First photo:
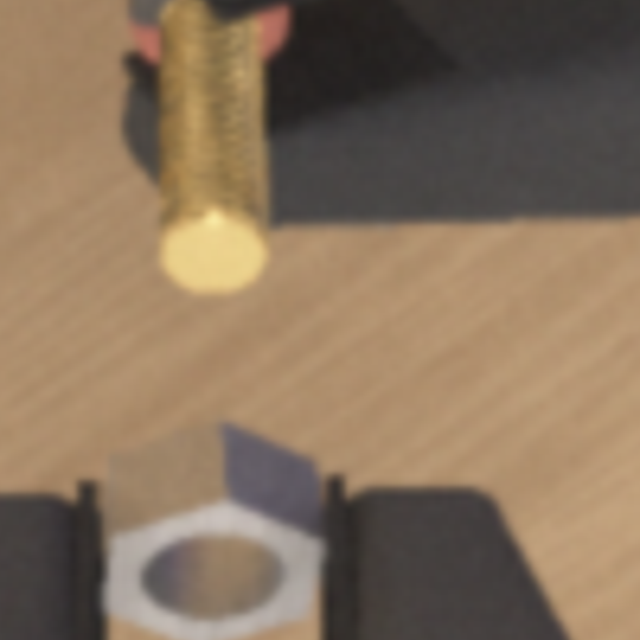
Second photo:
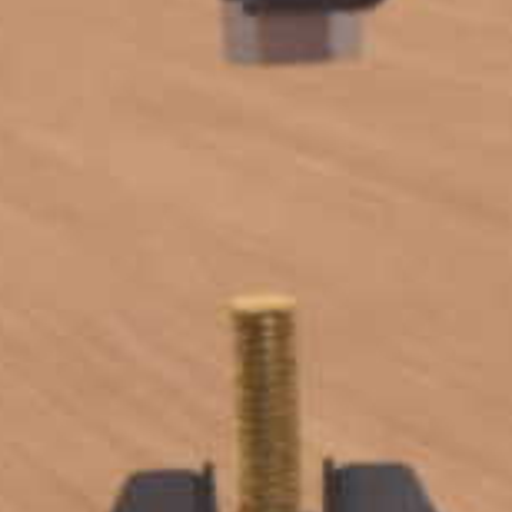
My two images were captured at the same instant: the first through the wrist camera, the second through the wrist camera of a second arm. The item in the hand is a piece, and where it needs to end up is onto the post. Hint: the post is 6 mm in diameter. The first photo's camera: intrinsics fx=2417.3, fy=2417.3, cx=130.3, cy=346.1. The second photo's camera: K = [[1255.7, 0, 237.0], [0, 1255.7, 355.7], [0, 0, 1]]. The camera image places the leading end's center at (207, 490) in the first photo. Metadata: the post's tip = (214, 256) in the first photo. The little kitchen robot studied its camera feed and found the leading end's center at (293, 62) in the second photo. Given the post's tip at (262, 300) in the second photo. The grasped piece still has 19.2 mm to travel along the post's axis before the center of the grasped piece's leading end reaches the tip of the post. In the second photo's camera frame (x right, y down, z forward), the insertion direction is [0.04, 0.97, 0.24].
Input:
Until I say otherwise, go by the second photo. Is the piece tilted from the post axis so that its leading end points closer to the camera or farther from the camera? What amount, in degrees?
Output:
farther, 2°
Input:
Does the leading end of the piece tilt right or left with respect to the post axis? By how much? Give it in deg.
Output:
right, 1°
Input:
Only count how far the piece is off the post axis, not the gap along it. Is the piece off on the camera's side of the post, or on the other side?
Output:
the other side
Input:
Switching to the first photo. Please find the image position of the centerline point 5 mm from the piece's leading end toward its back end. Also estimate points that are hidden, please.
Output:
(212, 575)
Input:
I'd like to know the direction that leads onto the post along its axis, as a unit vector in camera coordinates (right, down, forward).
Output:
[0.01, -0.72, 0.69]
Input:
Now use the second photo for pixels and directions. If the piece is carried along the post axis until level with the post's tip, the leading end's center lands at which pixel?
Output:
(300, 297)
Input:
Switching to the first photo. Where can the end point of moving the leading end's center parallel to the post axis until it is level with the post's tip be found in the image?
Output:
(202, 212)
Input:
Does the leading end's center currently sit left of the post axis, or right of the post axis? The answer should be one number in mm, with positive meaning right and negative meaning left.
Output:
-1
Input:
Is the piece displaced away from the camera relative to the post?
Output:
No
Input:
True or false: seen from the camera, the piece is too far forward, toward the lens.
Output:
True
